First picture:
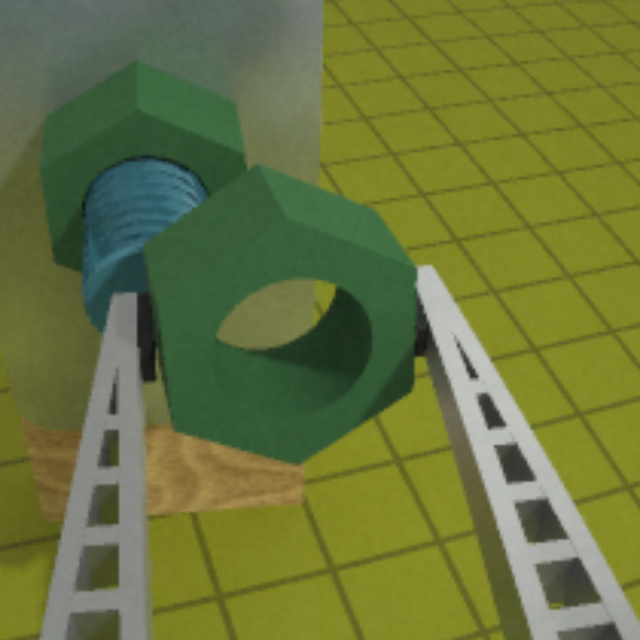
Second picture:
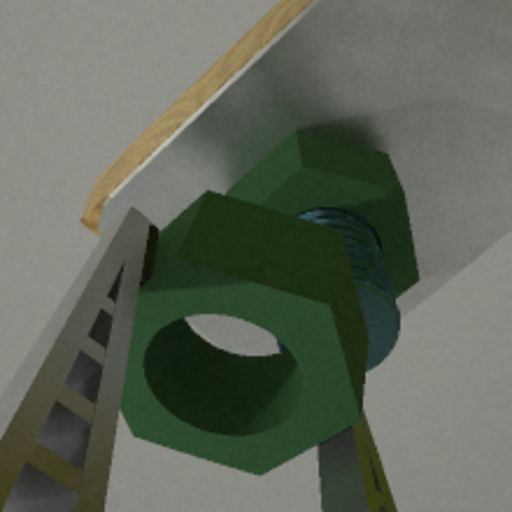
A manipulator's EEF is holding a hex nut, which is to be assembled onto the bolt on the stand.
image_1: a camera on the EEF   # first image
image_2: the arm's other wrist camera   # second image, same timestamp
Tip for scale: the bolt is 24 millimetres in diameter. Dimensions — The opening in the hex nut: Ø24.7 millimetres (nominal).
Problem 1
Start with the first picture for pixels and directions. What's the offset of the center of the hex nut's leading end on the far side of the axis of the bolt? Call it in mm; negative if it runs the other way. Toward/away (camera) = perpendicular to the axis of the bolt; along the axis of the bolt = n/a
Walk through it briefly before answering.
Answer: The first picture: leading end at [265, 285], bolt at [150, 301]
The second picture: leading end at [246, 300], bolt at [338, 334]
Let g be the gap along the axis, d the offset away from the first picture's camera, and s the offset to the right in the first picture
s ≈ 19.5 mm
In the first picture it looks -1.9 mm out along the axis: 0.64 g + 0.77 d - 0.07 s = -1.9
In the second picture it looks -8.5 mm out along the axis: 0.6 g - 0.46 d - 0.65 s = -8.5
Solving: g = 3.9 mm, d = -4.0 mm
Answer: -4.0
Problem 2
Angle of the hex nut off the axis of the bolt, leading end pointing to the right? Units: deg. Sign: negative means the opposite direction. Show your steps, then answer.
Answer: Leading end at [265, 285]
20 mm back along its center line: [292, 350]
If it were straight, that would be at [279, 369]
The difference has a component of 14.1 px to the right
At about 6.63 px/mm, that's 14.1 / 6.63 = 2.1 mm
Its rear end leans asin(2.1 / 20) = 6° that way, so its leading end points to the left
Answer: -6
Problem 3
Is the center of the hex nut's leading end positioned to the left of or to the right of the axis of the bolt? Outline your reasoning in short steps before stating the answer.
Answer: Leading end at [265, 285], bolt at [150, 301]
Gap along the axis ≈ 3.9 mm
Pushed straight on, it lands at [262, 271]
Its miss has a component of 115.0 px to the right
Scale that way ≈ 5.9 px/mm
Offset = 115.0 / 5.9 = 19.5 mm
Answer: Right
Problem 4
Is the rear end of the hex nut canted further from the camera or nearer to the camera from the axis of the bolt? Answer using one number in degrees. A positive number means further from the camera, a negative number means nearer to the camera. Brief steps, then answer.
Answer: Leading end at [265, 285]
20 mm back along its center line: [292, 350]
If it were straight, that would be at [279, 369]
The difference has a component of 15.6 px nearer to the camera
At about 4.82 px/mm, that's 15.6 / 4.82 = 3.2 mm
Its rear end leans asin(3.2 / 20) = 9° that way, so its leading end points further from the camera
Answer: -9
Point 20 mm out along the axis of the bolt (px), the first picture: [153, 383]
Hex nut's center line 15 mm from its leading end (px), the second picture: [229, 356]
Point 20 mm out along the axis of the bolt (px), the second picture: [351, 406]
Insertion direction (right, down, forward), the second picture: [0.03, -0.41, 0.91]
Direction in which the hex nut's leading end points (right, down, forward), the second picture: [0.22, -0.44, 0.87]
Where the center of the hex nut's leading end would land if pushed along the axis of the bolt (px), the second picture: [246, 288]
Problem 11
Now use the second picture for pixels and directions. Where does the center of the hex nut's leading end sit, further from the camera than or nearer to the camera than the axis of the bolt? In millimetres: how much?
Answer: 12.2 mm nearer
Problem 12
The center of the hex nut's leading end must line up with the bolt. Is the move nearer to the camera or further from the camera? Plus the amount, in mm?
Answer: 12.2 mm further
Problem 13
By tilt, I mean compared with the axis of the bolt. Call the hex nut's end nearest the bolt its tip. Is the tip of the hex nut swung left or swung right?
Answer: It's swung right.
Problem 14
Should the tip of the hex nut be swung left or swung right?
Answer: It should be swung left.
